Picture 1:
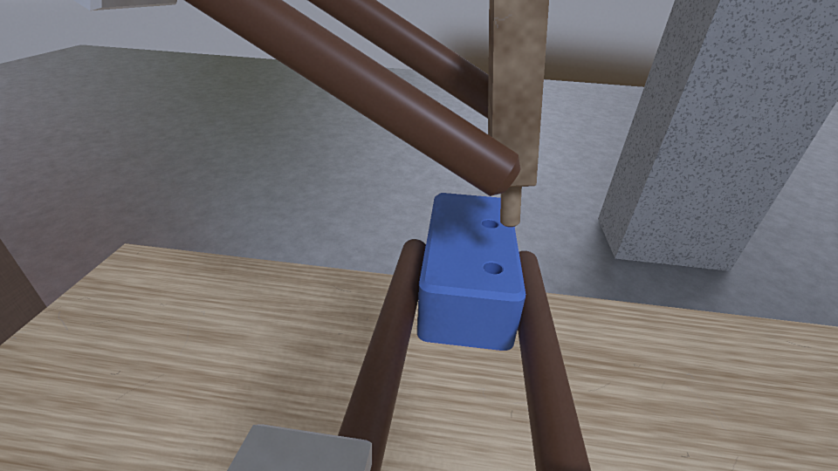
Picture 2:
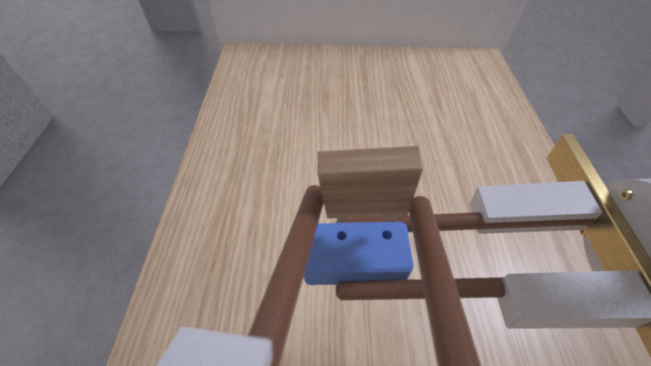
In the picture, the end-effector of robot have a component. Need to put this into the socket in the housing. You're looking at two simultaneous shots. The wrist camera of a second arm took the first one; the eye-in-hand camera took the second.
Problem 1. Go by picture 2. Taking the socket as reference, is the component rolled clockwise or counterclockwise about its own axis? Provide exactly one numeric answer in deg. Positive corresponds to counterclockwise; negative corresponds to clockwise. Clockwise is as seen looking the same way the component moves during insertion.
-1
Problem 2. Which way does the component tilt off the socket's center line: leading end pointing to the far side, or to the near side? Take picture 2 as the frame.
far side
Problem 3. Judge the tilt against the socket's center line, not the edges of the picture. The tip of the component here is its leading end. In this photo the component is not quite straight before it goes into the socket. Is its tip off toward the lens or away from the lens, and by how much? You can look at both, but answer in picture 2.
Away from the lens, 8°
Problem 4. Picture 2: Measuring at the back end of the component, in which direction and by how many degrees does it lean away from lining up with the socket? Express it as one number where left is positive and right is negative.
+2°
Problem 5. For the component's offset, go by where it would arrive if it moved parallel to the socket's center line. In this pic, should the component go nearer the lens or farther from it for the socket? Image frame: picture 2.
Nearer
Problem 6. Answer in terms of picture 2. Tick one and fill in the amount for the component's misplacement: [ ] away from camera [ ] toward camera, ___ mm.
Away from camera, 2 mm
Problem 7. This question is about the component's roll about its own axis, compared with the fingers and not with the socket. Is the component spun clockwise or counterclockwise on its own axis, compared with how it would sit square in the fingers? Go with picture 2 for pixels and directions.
counterclockwise
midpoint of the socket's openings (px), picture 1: [491, 243]
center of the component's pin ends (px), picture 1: [506, 205]
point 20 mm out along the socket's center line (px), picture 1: [503, 173]
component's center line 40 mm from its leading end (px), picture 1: [513, 23]
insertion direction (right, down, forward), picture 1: [-0.04, 0.84, 0.54]
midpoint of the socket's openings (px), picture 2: [364, 235]
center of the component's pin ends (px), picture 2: [365, 218]
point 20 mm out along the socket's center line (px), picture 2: [368, 212]
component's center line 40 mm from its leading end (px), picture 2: [368, 169]
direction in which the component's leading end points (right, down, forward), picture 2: [0.09, 0.49, 0.87]
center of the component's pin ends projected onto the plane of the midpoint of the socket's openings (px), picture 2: [363, 230]
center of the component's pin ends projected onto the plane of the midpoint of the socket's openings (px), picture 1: [499, 244]
